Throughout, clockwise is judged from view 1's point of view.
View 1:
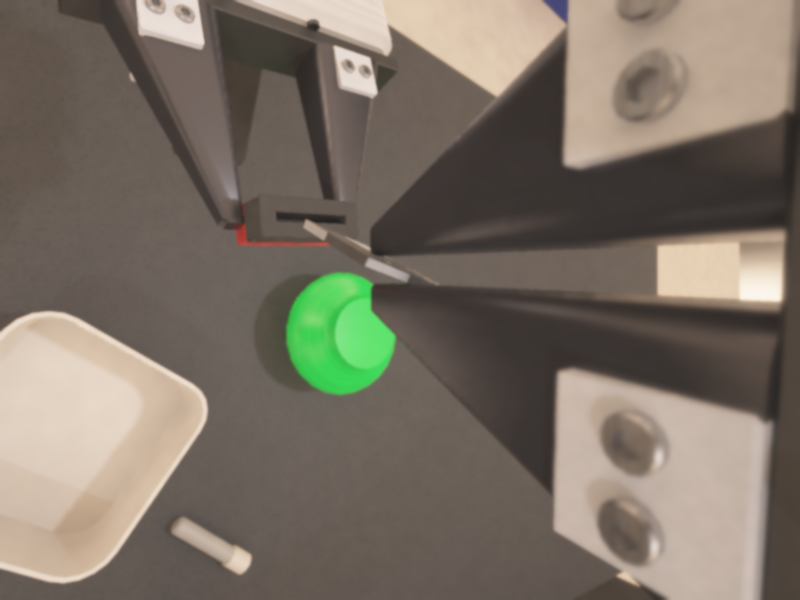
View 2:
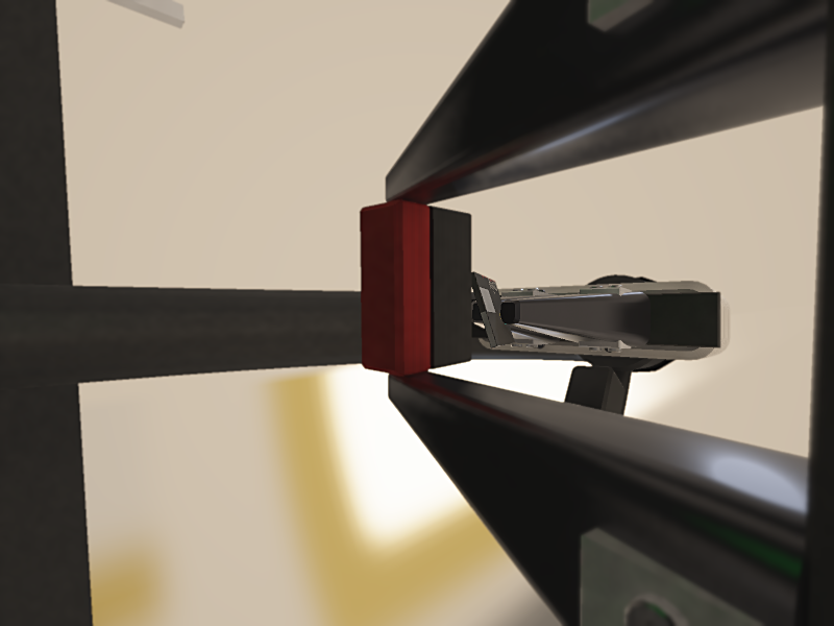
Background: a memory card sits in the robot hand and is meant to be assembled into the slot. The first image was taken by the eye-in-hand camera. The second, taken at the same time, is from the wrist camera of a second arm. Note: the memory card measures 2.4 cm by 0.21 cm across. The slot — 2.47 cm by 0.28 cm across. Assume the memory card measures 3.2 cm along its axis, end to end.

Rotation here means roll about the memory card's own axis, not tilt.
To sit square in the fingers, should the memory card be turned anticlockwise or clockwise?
anticlockwise
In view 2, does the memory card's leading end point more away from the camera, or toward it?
toward
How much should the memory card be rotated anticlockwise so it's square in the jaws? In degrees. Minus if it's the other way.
18.3
